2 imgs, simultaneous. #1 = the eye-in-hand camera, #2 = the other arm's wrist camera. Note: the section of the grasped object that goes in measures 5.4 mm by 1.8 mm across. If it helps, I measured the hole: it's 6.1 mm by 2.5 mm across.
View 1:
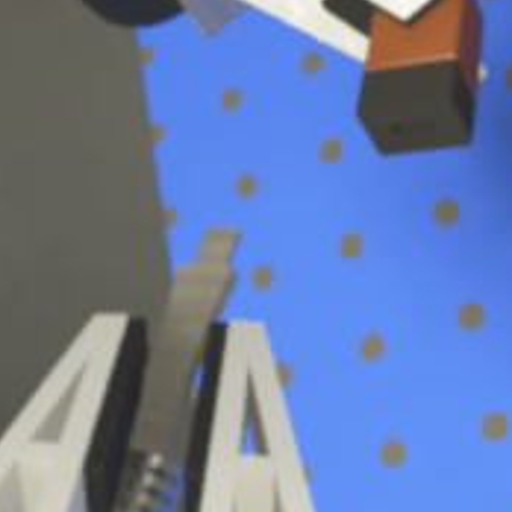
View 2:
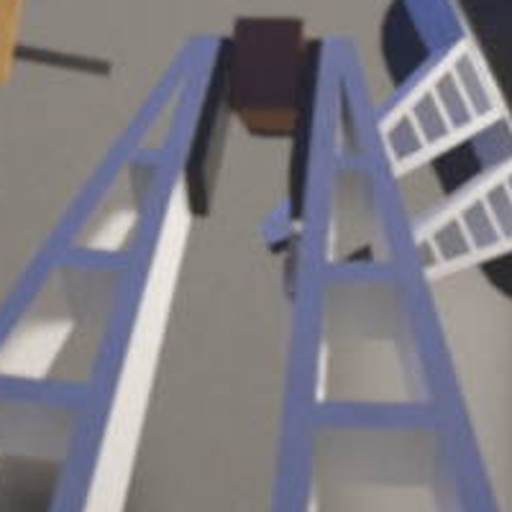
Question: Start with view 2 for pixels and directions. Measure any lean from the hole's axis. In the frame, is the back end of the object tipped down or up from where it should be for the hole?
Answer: down

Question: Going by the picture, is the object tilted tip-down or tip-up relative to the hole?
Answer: tip-up

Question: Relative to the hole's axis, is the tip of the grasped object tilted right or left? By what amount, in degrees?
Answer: right, 1 degree

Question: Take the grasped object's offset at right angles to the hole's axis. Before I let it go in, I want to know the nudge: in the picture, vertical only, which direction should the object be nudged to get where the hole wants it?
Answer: Up

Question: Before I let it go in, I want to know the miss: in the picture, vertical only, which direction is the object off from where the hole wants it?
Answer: Down

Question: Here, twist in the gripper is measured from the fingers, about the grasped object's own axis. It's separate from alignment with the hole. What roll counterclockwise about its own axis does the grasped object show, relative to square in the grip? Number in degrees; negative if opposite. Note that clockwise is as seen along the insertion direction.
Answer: 26
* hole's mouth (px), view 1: (414, 128)
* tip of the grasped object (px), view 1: (224, 230)
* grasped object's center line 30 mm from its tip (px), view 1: (148, 434)
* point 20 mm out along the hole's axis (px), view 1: (394, 255)
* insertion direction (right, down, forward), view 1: [0.19, -0.86, 0.48]
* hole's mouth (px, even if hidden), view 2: (281, 97)
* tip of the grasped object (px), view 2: (292, 251)
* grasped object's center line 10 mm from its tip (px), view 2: (296, 260)
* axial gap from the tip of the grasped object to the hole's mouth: 0.0148 m
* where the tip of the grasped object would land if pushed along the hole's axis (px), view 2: (285, 248)
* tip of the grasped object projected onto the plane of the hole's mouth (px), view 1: (246, 143)
